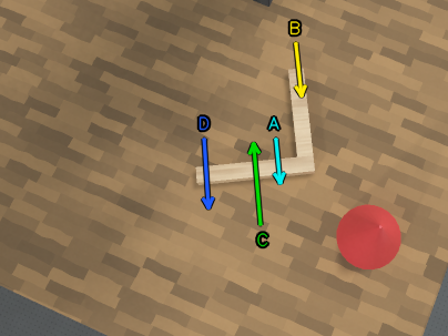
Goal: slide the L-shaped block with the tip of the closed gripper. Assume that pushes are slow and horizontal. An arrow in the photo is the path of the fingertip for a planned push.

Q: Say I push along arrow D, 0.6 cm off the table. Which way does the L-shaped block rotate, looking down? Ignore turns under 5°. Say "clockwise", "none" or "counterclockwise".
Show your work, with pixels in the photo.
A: The push goes from (204, 139) to (208, 207).
In the photo, it goes mostly down.
The center of mass is at (276, 144).
The push's line passes left of the center of mass.
Pushing down, left of the center of mass, turns it counterclockwise.
Answer: counterclockwise
